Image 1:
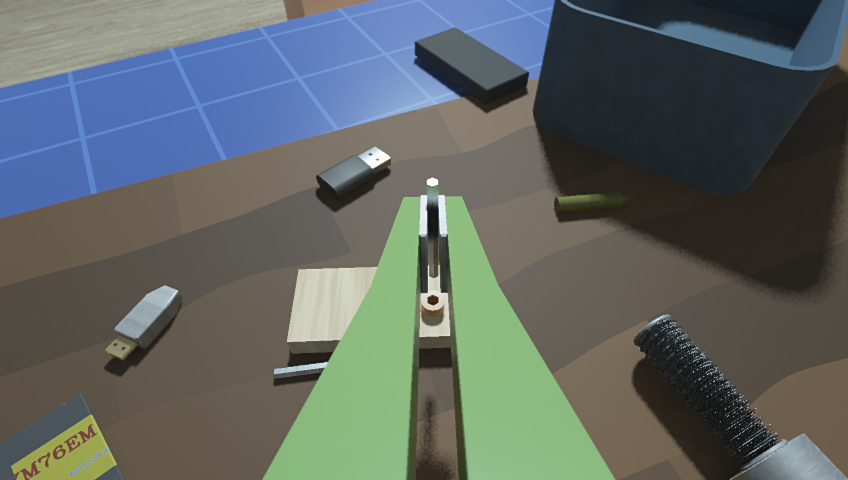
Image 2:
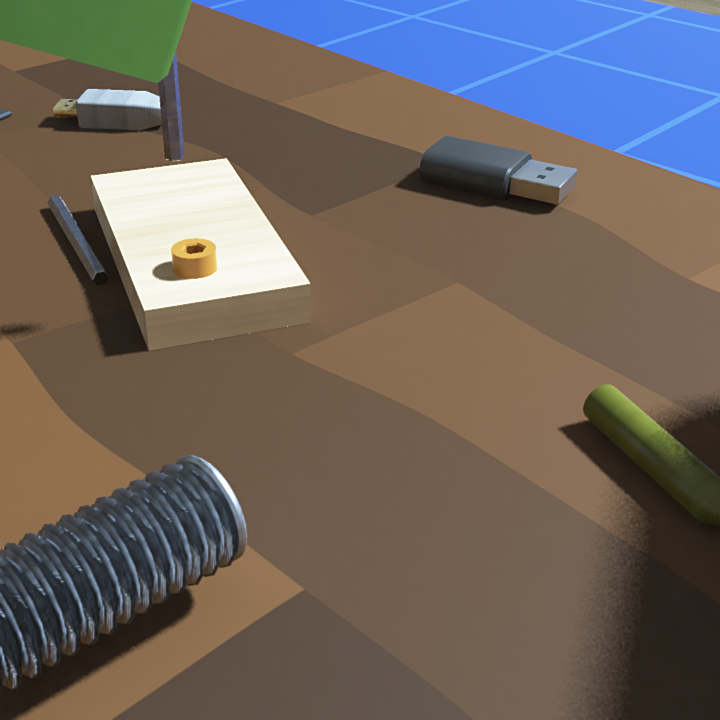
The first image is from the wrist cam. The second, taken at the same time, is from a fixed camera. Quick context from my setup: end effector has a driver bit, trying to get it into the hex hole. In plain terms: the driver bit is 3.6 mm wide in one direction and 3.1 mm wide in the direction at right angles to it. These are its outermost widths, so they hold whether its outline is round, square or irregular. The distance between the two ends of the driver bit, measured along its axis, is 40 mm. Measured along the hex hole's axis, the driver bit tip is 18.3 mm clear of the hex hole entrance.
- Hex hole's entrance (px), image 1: (432, 300)
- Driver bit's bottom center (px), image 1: (433, 274)
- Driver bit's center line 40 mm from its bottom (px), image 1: (432, 183)
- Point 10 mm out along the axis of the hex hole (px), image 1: (433, 283)
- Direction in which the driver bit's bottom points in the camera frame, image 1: [0.01, 0.65, 0.76]
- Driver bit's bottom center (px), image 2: (174, 158)
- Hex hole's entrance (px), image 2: (193, 248)
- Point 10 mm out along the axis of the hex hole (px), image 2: (189, 199)
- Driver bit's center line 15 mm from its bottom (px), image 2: (167, 76)
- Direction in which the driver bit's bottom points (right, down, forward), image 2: [0.00, 0.86, 0.52]
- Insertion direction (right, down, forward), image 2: [-0.01, 0.84, 0.54]
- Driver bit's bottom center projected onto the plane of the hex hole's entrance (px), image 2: (182, 249)
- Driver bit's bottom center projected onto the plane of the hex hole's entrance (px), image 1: (433, 305)
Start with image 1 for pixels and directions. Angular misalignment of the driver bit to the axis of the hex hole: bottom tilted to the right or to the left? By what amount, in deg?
Right, 1°
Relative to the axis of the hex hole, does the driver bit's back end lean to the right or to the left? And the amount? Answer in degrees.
Left, 1°
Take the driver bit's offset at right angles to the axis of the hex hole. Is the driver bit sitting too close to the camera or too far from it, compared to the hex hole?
Too close
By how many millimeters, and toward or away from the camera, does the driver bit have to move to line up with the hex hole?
2.1 mm away from the camera.
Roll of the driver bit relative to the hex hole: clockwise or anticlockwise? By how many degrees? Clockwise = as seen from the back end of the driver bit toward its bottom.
Clockwise, 2°
